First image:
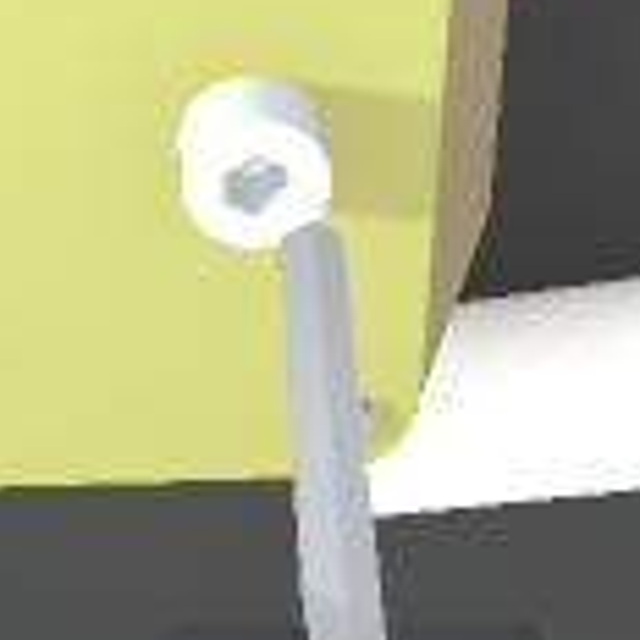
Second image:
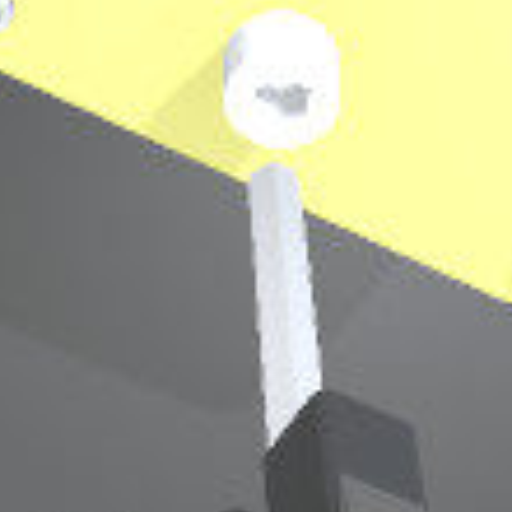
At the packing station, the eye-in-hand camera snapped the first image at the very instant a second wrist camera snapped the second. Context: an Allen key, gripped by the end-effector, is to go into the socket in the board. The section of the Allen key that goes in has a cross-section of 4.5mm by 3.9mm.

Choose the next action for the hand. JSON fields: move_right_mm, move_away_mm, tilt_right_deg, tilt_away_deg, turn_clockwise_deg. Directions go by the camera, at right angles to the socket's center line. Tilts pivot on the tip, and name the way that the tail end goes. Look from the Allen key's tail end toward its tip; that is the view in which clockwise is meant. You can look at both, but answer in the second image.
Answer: {"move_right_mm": 1.0, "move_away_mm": -2.5, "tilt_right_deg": -2, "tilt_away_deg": 2, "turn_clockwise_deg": 0}
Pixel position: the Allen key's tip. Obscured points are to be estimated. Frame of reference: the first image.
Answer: [310, 247]
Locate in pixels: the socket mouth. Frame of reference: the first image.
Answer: [259, 189]
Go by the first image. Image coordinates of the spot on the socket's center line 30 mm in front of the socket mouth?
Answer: [304, 482]
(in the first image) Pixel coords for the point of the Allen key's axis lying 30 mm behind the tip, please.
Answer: [338, 561]
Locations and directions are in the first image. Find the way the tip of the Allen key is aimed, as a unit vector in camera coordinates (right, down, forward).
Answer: [0.00, -0.58, 0.81]
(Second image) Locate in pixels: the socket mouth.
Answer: [282, 103]
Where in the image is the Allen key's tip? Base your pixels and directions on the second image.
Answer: [273, 182]
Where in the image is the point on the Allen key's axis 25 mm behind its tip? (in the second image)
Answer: [292, 382]
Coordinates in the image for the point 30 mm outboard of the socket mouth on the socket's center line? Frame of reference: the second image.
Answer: [294, 344]
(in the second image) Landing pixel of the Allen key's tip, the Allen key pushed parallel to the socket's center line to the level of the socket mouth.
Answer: [271, 128]
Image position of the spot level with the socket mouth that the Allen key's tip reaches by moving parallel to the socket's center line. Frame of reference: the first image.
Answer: [299, 182]
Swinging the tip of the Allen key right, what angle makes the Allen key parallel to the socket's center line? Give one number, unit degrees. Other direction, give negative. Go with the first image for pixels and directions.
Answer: -3
